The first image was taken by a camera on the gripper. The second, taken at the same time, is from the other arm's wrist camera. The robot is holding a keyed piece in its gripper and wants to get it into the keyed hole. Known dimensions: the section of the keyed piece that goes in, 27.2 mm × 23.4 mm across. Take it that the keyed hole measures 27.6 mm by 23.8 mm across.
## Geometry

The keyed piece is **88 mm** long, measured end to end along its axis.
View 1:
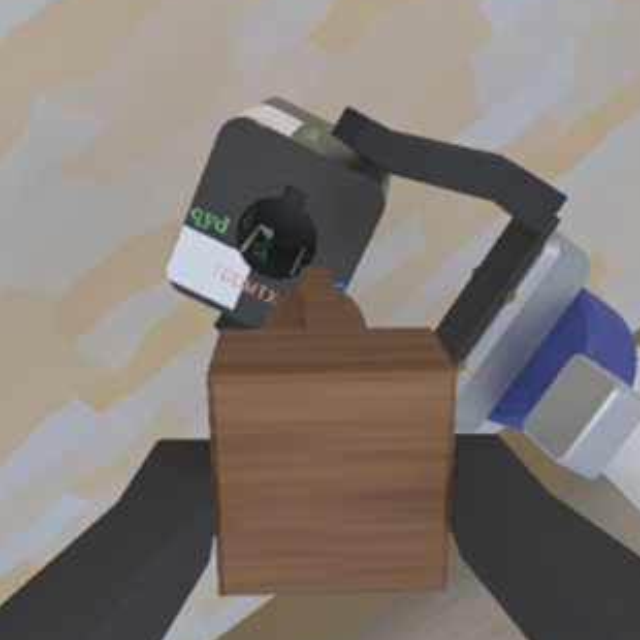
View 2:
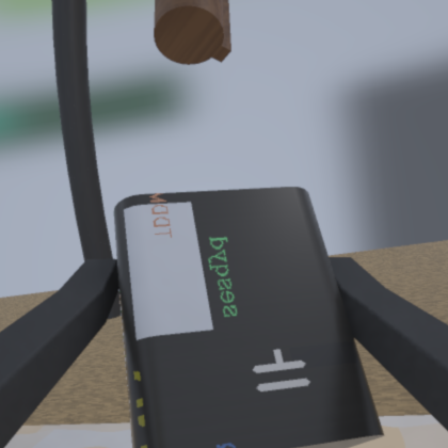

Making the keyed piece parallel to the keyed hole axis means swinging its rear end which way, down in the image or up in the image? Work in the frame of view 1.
down
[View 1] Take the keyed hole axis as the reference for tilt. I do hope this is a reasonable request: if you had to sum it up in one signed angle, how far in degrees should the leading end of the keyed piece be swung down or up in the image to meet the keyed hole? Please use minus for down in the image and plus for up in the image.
+5°
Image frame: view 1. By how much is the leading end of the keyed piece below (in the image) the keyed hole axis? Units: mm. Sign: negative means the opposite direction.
6.6
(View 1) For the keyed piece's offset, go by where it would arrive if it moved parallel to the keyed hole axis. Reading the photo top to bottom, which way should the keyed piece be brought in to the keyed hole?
Toward the top
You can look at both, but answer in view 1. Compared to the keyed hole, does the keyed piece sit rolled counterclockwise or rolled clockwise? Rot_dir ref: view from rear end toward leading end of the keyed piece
counterclockwise
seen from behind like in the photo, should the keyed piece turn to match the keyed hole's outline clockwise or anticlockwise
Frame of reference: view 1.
clockwise
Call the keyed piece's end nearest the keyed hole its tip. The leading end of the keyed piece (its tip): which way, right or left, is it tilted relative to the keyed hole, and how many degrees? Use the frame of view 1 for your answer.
Left, 8°
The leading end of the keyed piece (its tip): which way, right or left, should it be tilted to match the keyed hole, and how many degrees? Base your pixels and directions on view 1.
Right, 8°
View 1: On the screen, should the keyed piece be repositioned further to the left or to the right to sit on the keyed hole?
It should be repositioned further to the left.
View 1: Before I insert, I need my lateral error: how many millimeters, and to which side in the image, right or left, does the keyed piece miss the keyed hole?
18.4 mm, right
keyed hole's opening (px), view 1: (276, 238)
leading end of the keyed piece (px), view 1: (315, 335)
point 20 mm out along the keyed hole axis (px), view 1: (265, 255)
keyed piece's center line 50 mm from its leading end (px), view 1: (323, 404)
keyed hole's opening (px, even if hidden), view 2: (207, 238)
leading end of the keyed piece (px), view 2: (188, 37)
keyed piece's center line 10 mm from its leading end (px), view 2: (188, 15)
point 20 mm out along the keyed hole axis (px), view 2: (197, 185)
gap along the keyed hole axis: 66.5 mm
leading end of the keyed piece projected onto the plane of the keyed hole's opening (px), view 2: (223, 200)
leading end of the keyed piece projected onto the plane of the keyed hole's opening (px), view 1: (339, 262)
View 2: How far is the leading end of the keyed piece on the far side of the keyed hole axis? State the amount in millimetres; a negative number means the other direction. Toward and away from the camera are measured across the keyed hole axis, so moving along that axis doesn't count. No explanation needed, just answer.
-18.3
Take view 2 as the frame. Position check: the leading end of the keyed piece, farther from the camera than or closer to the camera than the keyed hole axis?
closer
